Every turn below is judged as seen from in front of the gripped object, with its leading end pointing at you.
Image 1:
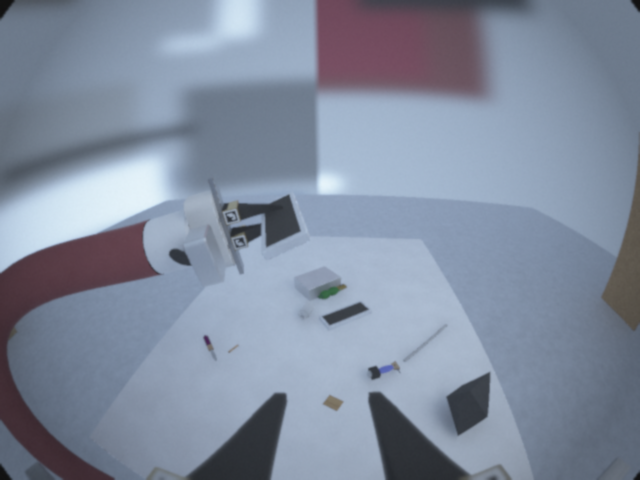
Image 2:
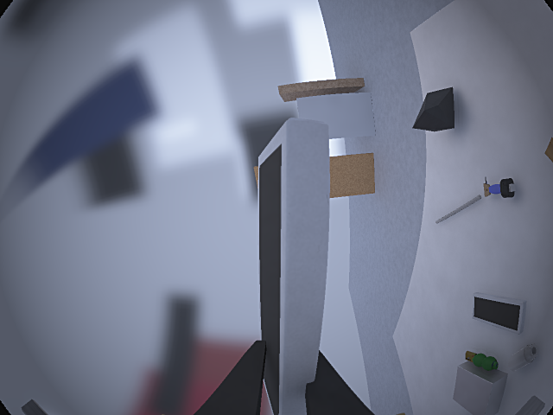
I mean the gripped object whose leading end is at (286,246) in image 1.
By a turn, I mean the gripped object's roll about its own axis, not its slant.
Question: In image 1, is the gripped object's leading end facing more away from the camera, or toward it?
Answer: Toward
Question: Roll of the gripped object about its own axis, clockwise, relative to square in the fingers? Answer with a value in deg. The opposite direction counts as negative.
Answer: -14
